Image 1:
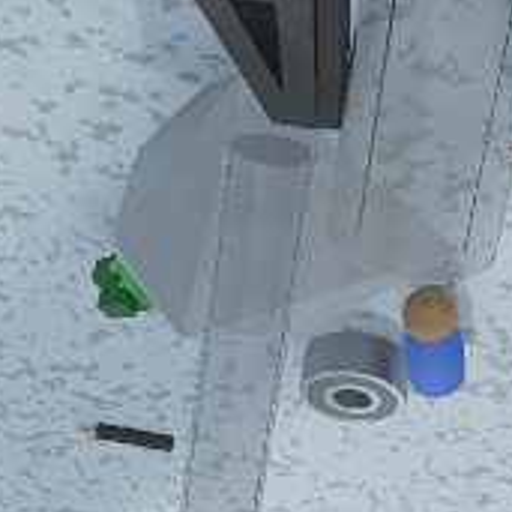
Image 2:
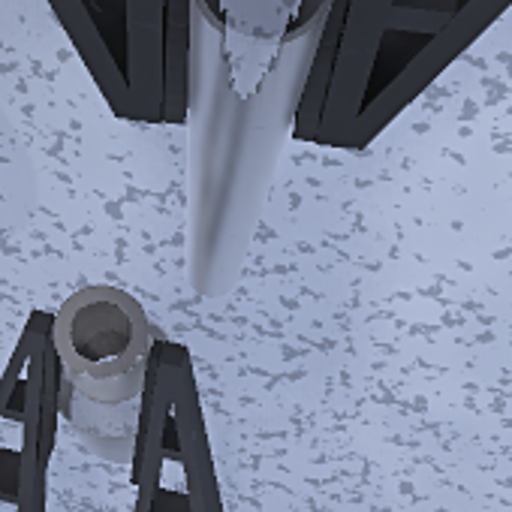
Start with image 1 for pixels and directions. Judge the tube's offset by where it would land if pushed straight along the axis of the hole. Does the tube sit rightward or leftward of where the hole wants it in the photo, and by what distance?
Leftward, 16.2 mm
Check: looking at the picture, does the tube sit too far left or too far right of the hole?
Too far left
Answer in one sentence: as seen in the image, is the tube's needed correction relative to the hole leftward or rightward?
Its needed correction is rightward.
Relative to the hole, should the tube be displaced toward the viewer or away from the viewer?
Toward the viewer
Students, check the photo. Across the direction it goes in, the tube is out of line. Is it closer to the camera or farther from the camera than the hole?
Farther
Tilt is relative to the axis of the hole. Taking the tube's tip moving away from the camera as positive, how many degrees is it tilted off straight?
5°
